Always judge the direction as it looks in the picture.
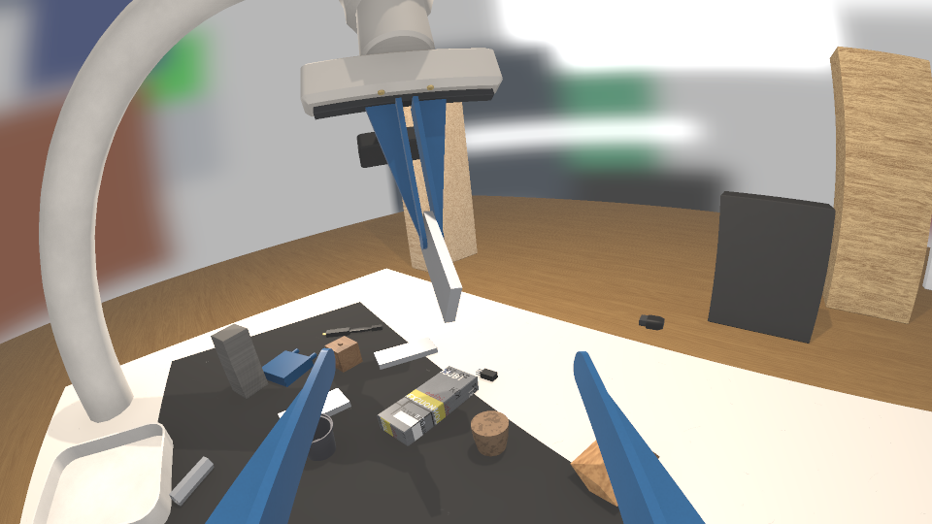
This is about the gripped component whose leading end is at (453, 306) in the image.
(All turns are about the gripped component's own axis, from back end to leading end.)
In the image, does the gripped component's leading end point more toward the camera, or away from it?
Toward
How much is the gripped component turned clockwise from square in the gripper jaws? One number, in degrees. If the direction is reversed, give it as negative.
+7
